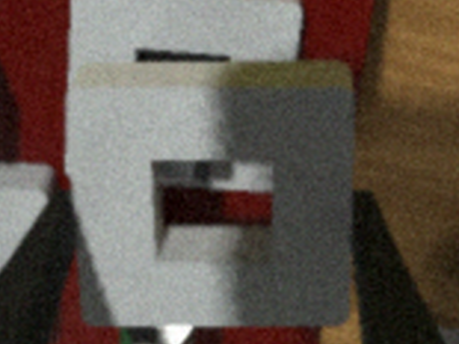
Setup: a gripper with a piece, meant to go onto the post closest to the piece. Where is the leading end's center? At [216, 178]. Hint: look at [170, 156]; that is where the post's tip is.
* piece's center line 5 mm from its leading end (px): [213, 208]
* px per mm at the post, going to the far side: 6.9
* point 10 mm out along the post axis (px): [162, 217]
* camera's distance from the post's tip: 10.9 cm
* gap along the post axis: 5 mm
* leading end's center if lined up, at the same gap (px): [166, 186]
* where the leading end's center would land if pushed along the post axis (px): [218, 149]

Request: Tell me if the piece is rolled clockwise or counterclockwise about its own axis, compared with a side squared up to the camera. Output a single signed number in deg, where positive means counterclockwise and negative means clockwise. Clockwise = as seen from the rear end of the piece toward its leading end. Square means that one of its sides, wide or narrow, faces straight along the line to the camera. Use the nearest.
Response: 6.6

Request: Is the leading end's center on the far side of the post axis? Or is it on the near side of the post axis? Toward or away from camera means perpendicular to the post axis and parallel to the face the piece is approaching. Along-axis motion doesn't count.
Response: near side

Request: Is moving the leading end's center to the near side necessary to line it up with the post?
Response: no

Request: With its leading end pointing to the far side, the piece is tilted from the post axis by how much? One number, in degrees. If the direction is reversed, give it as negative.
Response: 3.1

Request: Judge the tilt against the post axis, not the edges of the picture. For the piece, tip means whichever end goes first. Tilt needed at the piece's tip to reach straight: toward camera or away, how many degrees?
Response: Toward, 3.1°

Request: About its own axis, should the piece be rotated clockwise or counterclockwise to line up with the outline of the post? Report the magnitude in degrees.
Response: 6.1° clockwise

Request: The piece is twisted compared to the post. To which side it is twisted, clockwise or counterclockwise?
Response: Counterclockwise
